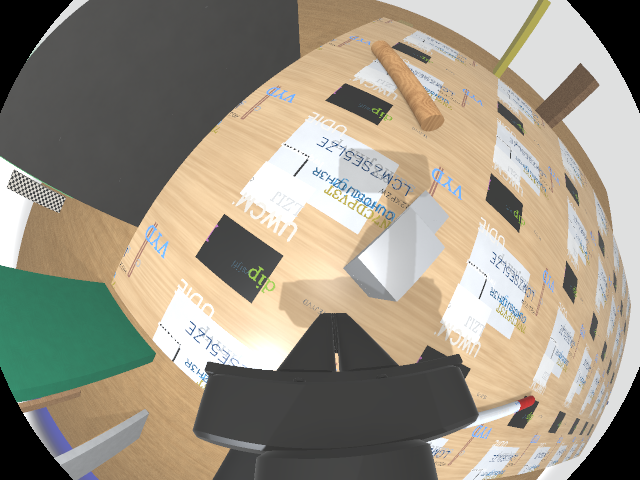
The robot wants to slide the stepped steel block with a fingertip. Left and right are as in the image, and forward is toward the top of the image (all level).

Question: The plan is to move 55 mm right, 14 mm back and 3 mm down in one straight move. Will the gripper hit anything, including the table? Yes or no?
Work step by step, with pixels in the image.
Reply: Path of the gripper's tip: [333, 314] to [417, 330]
Height above the table: 48 mm to 45 mm
Nothing is in the way.
Answer: No
